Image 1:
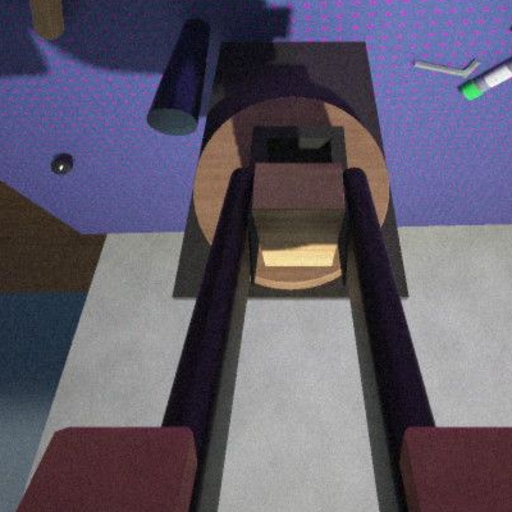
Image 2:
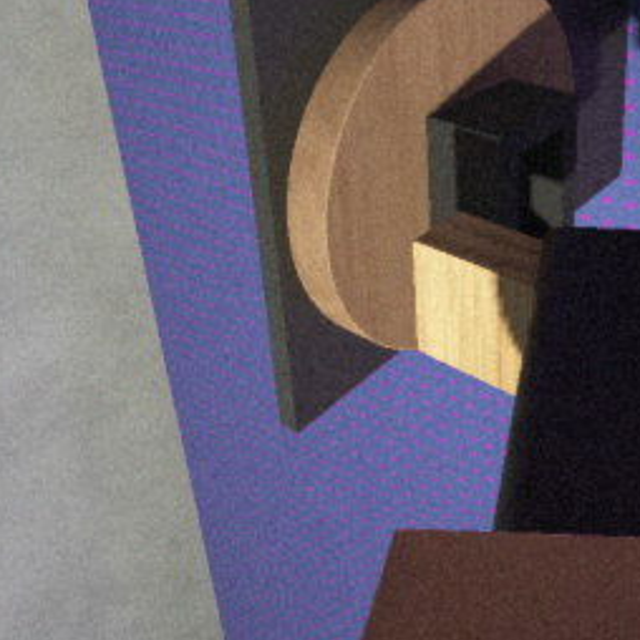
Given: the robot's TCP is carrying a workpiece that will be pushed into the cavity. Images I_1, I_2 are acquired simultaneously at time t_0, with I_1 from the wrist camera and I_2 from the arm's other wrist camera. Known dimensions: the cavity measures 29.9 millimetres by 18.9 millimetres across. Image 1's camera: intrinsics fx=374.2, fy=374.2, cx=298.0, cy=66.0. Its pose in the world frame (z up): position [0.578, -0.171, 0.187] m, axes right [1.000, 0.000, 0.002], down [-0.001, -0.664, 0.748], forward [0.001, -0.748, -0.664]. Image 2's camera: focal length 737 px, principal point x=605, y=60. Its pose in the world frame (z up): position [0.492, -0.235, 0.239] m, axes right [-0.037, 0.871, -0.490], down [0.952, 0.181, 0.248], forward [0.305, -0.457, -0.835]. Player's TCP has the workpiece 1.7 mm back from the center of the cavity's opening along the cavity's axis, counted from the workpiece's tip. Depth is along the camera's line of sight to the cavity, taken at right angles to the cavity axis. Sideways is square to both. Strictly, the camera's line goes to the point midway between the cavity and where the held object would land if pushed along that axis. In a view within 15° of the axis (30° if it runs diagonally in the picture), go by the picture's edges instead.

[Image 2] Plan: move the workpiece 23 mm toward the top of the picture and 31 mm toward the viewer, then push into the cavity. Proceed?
No. That move goes the wrong way. Move the workpiece 23 mm toward the top of the picture and 31 mm away from the viewer. Then slide it straight in.
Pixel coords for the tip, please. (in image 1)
x=298, y=247
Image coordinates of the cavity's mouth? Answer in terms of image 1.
x=298, y=156
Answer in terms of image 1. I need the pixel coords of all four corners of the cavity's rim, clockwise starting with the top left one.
x=266, y=138, x=330, y=138, x=333, y=176, x=263, y=176
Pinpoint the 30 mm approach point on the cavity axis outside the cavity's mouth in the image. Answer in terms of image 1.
x=298, y=119
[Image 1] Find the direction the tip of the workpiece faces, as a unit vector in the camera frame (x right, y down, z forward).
[0.00, 0.66, 0.75]
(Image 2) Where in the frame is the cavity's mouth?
x=541, y=197
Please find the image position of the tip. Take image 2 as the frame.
x=437, y=279
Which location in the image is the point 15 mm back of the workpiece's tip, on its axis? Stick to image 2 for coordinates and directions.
x=499, y=304
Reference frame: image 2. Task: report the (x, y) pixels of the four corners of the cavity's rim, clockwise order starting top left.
x=518, y=155, x=563, y=127, x=561, y=234, x=518, y=270
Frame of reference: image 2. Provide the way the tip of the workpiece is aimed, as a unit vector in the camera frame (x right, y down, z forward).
[-0.87, -0.18, 0.46]
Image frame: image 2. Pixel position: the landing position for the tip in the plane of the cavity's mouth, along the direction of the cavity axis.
x=431, y=276
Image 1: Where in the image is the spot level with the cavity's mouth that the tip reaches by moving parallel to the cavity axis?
x=298, y=248
